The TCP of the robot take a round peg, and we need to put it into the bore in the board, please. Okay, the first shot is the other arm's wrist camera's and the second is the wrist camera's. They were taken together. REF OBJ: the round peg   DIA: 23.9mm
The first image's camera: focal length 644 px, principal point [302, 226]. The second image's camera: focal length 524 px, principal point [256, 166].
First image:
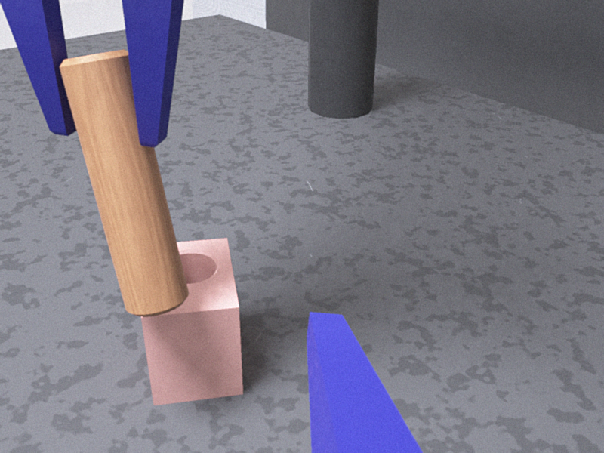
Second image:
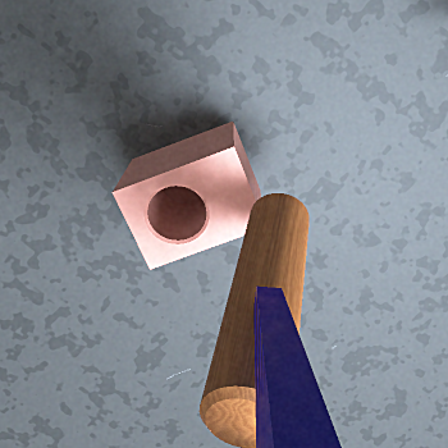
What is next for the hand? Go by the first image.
Swing the round peg's back end 7° right and 15° closer to the camera, pivoting on its tip. Move the round peg 13.3 mm right and 40.8 mm farther from the camera. Then push it straight in.
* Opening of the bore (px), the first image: [188, 266]
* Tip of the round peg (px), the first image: [158, 304]
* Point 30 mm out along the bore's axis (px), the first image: [182, 206]
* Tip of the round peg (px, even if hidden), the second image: [280, 215]
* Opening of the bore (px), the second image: [176, 214]
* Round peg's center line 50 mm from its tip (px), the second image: [264, 303]
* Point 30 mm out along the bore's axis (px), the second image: [169, 246]
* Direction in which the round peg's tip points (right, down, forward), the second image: [0.14, -0.49, 0.86]
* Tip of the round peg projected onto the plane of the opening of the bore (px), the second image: [277, 205]
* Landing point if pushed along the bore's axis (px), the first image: [161, 327]
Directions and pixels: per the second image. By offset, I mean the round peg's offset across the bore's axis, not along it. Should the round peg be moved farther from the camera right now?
Yes
